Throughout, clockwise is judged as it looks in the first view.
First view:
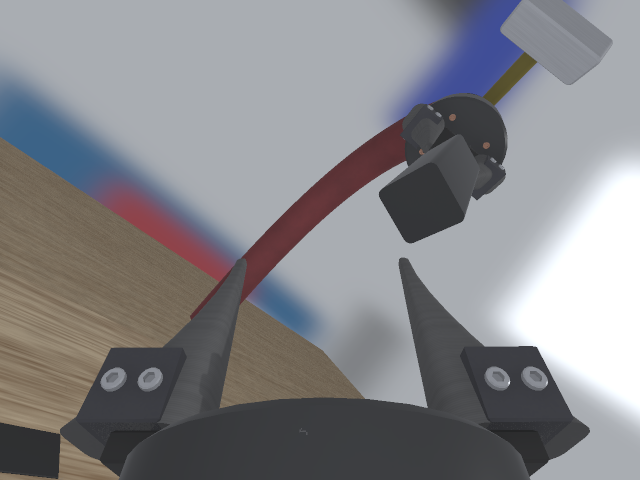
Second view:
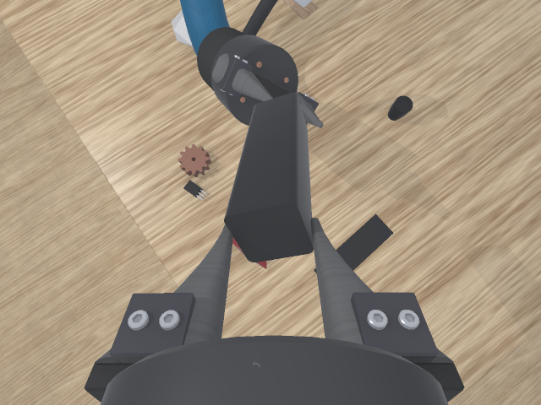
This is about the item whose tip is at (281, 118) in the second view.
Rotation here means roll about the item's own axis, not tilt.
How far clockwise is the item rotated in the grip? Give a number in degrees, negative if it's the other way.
18.8
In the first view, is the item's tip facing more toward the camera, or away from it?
Toward
